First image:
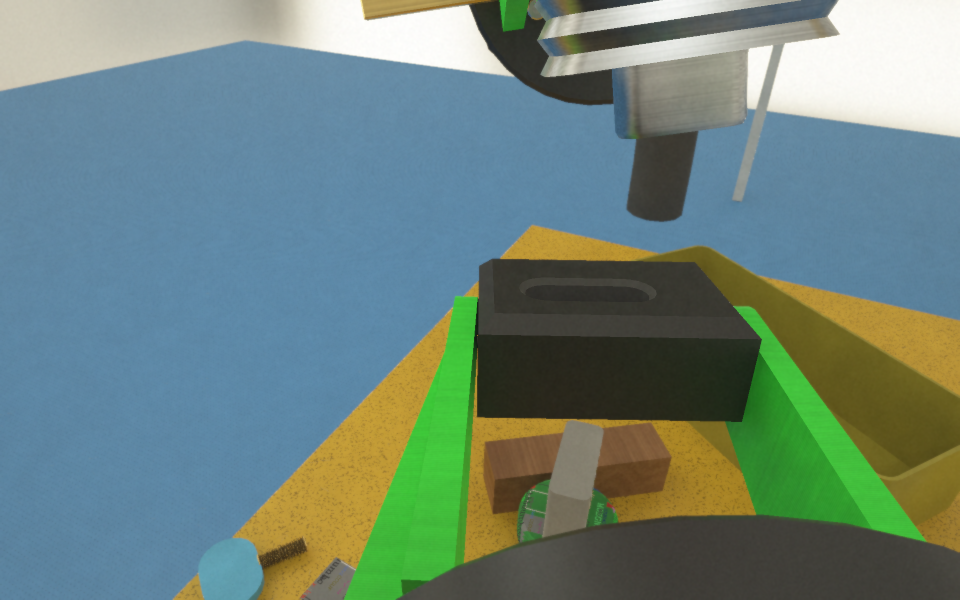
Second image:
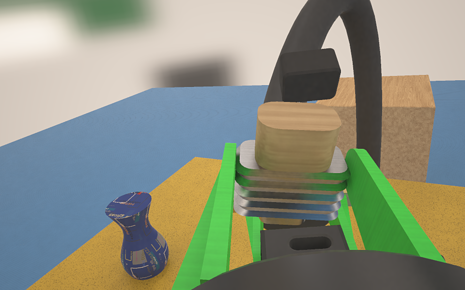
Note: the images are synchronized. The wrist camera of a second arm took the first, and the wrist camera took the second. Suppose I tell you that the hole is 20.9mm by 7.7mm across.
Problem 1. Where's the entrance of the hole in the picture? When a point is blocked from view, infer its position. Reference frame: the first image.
(587, 289)

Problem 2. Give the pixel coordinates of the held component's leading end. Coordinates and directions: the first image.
(680, 129)

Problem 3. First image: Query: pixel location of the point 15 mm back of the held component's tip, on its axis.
(678, 29)

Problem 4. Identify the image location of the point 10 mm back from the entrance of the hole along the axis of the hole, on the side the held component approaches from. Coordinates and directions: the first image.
(593, 232)

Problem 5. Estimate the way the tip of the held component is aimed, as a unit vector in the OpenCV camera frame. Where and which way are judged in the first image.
[0.14, 0.92, 0.36]

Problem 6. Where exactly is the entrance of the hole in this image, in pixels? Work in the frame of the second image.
(310, 241)

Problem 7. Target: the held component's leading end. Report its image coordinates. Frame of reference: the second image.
(281, 218)

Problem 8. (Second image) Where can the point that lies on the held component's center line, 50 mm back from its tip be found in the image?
(297, 120)

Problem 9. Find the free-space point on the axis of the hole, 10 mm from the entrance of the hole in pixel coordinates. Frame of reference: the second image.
(310, 227)

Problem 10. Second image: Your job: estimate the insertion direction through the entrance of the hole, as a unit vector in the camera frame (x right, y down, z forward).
[0.13, 0.85, 0.51]

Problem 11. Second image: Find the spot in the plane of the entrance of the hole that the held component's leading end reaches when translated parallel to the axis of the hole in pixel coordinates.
(283, 255)

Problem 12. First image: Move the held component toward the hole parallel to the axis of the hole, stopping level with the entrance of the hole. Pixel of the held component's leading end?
(658, 274)

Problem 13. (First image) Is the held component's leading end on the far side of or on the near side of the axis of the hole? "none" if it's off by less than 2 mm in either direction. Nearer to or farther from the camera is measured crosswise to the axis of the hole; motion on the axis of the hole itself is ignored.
far side

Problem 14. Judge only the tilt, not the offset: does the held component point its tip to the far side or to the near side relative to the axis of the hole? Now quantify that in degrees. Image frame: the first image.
near side, 1°

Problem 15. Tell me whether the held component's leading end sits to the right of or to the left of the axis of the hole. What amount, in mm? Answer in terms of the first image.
right, 11.6 mm

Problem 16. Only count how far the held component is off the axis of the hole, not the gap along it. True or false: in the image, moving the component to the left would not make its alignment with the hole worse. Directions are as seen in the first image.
True

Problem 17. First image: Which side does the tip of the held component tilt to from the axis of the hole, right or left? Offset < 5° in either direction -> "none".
right

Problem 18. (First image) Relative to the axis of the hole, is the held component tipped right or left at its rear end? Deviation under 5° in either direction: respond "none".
left

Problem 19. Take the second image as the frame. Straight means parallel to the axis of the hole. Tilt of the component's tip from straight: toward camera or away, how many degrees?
Away, 2°

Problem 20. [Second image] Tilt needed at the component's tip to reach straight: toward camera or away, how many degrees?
Toward, 2°
